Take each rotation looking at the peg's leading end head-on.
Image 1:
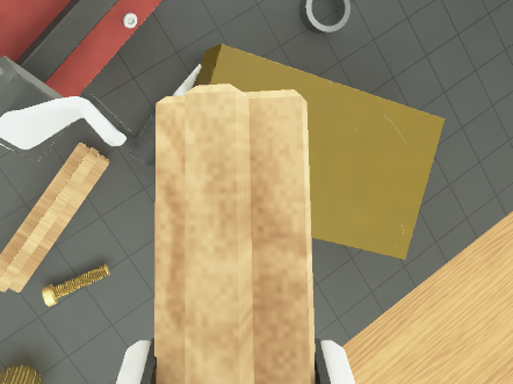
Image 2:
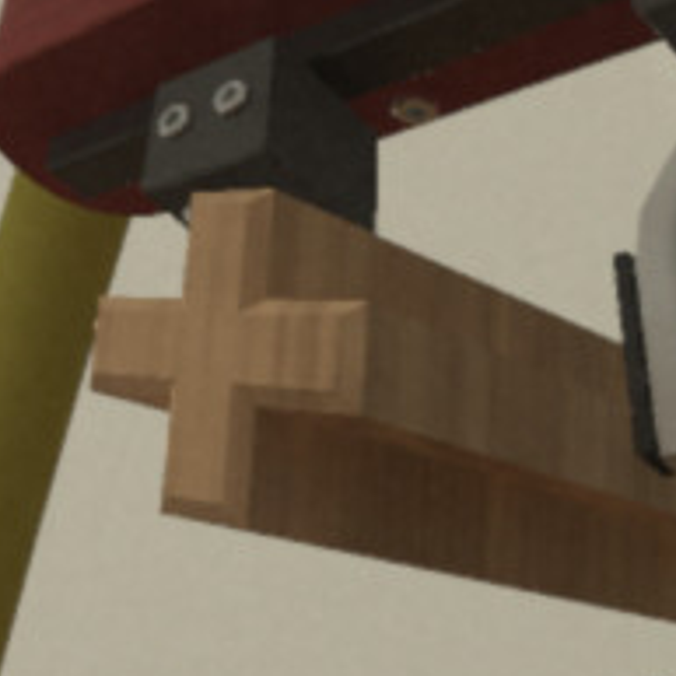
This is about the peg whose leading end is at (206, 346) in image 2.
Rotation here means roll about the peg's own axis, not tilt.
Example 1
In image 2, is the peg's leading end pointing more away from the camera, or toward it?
toward
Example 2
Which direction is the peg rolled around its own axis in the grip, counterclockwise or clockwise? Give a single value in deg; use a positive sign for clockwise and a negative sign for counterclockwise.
15
